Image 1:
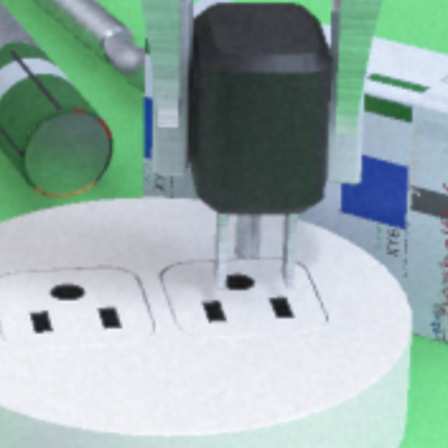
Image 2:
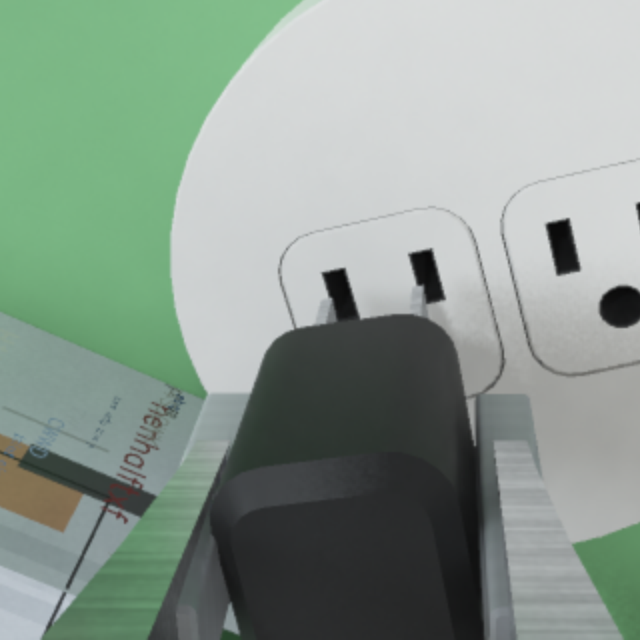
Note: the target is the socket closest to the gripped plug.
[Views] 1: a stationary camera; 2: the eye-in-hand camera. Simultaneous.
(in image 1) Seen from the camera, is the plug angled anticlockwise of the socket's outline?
No
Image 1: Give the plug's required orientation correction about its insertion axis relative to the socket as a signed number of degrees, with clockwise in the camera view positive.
-4°
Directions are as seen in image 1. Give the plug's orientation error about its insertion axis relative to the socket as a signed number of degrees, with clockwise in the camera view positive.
4°
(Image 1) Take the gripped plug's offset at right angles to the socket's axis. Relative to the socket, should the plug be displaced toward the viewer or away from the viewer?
Toward the viewer
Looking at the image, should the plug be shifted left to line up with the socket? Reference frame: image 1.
Yes
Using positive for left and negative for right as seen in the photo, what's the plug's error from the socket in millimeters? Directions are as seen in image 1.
-1.3 mm
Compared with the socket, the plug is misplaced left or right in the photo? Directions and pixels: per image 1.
Right
